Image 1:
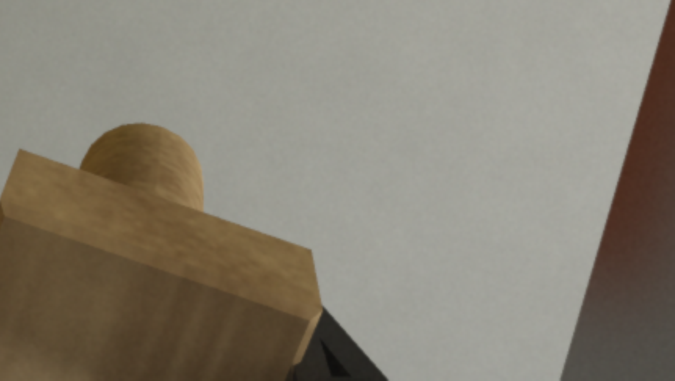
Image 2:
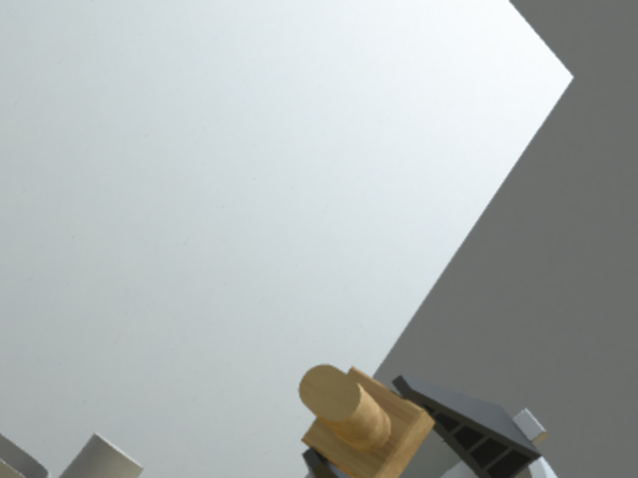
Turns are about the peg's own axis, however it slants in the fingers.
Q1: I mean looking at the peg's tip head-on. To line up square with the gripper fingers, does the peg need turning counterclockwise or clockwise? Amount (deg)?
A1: 19° clockwise
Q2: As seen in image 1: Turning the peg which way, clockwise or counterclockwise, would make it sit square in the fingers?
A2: Counterclockwise
